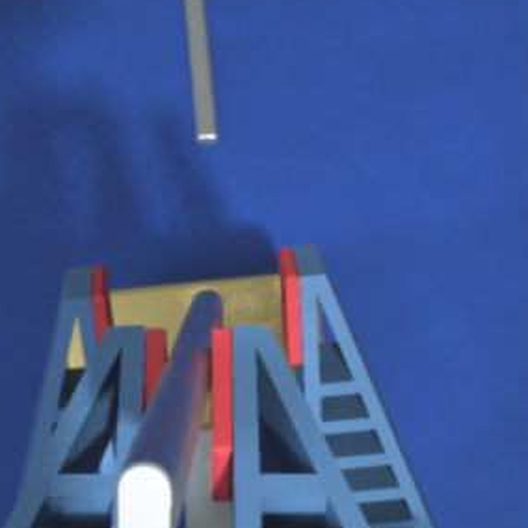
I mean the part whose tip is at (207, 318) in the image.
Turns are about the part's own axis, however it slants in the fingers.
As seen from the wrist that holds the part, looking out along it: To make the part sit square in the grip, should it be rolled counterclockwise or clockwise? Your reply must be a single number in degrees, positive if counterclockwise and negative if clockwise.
+1.1
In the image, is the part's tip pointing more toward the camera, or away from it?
Away
